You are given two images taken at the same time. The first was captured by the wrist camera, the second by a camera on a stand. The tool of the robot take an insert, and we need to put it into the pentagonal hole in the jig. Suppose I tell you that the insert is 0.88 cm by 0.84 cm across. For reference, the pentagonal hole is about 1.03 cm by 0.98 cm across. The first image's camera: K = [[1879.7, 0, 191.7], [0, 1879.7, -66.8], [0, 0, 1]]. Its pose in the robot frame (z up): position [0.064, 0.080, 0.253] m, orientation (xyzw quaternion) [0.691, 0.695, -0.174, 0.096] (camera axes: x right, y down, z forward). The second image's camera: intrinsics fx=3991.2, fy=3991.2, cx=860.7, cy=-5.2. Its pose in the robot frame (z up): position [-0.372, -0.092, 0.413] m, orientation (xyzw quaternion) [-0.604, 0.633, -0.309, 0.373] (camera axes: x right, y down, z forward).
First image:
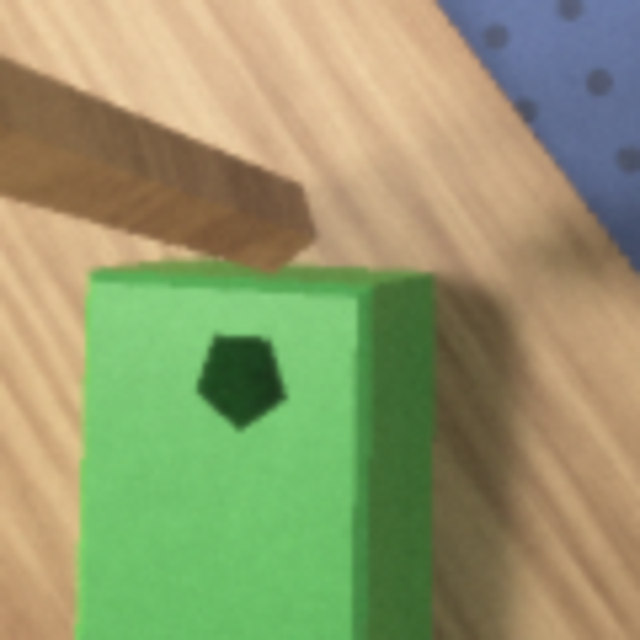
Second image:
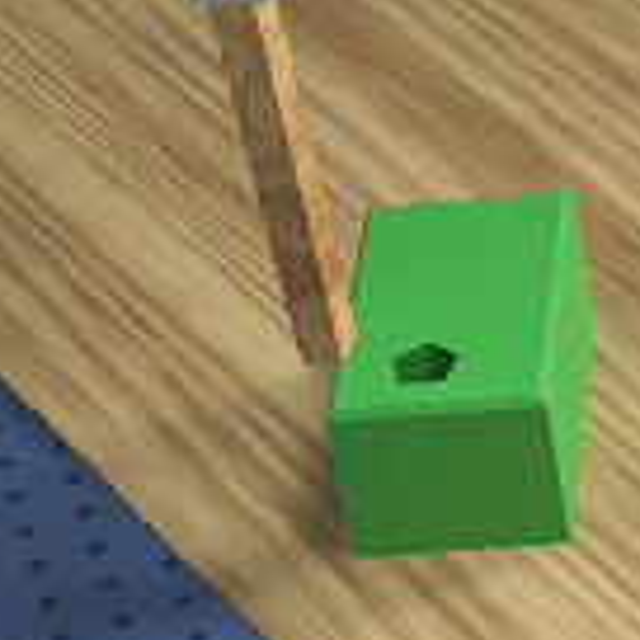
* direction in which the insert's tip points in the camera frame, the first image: [0.37, 0.26, 0.89]
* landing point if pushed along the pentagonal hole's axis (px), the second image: (346, 442)
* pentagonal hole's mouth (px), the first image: (241, 379)
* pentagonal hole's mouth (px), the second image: (424, 364)
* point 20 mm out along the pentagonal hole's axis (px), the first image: (166, 402)
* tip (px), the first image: (274, 224)
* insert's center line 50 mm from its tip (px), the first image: (37, 140)
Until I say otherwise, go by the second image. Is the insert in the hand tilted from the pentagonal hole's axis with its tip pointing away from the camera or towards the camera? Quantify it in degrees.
away, 8.5 degrees
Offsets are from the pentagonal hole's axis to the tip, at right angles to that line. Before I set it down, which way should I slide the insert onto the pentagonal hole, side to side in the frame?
Right
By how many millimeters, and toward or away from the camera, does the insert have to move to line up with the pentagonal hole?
14 mm away from the camera.
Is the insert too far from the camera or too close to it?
Too close to the camera, by 14 mm.
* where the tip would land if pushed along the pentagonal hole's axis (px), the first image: (331, 219)
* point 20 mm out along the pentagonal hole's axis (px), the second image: (402, 253)
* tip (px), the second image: (325, 344)
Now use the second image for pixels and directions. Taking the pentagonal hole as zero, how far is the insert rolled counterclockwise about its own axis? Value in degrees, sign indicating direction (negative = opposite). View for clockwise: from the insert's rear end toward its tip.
2.6
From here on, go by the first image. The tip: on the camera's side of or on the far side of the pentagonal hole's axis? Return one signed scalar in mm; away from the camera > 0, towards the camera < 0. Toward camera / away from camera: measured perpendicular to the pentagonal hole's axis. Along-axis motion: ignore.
-13
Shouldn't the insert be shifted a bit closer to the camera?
No
